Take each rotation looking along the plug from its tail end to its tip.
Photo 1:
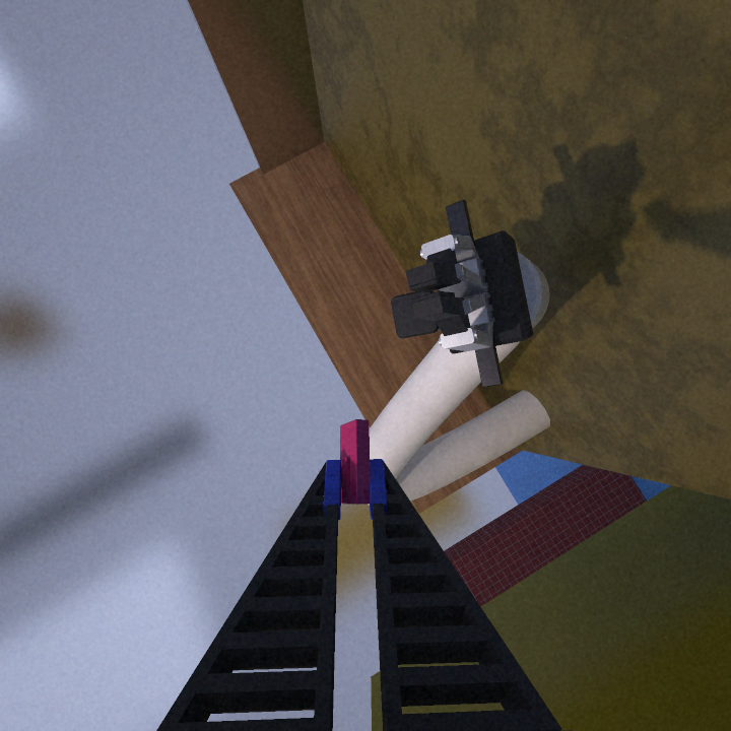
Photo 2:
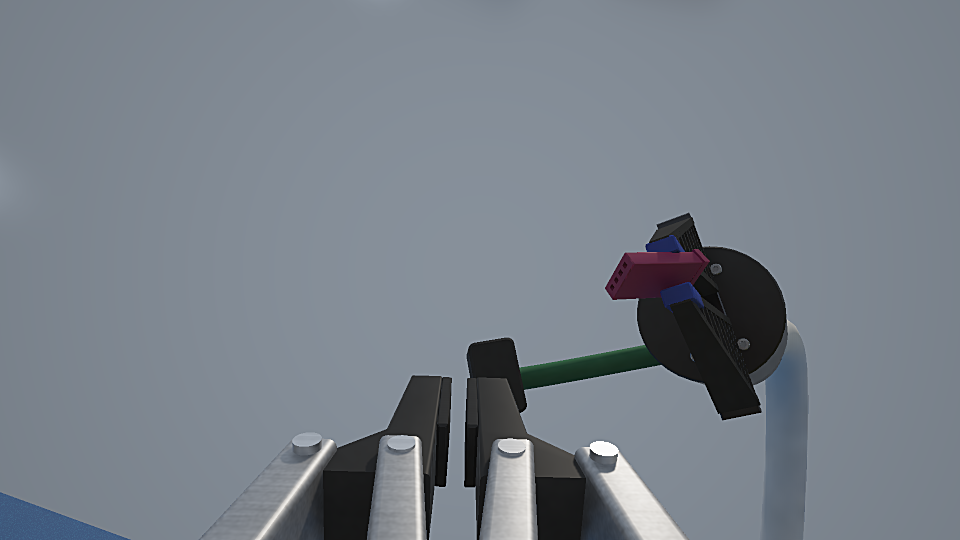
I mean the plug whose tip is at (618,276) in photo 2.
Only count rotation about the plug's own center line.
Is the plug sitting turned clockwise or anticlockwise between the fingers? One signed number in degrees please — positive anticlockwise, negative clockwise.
-25
